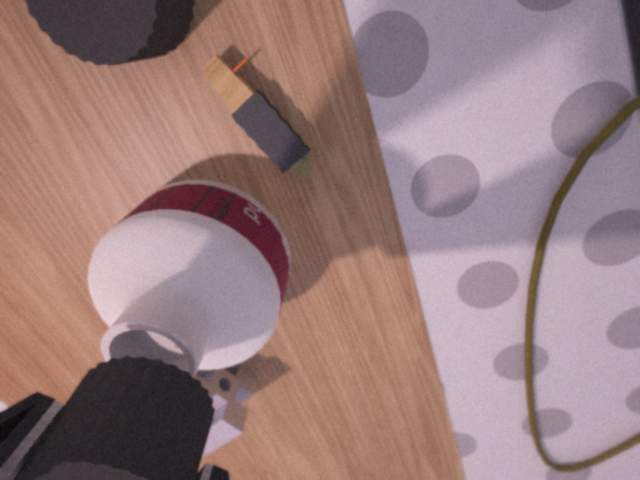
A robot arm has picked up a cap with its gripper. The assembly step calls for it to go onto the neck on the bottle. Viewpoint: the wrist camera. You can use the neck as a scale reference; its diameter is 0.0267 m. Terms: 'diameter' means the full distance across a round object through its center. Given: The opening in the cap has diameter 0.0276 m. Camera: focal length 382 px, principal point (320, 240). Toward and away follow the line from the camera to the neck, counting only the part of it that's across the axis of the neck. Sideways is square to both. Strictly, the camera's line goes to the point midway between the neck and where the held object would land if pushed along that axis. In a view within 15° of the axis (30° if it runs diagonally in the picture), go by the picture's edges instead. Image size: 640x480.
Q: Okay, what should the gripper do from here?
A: Tilt the cap's rear end 3° left, pivoting on its leading end. Move the cap 5.6 mm left. Then guide it straight on.

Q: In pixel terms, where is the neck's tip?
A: (148, 359)

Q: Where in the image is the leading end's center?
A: (148, 402)

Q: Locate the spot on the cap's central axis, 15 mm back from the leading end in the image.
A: (121, 462)

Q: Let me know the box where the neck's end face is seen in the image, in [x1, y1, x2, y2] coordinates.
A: [102, 324, 194, 391]

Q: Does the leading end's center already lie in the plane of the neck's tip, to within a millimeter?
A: no

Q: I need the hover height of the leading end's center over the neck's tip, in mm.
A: 11.1 mm

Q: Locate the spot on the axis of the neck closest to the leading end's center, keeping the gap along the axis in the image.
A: (128, 393)

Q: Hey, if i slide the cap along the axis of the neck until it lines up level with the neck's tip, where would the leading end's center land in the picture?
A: (167, 368)

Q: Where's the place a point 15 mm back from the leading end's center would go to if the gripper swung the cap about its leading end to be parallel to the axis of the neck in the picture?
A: (117, 462)
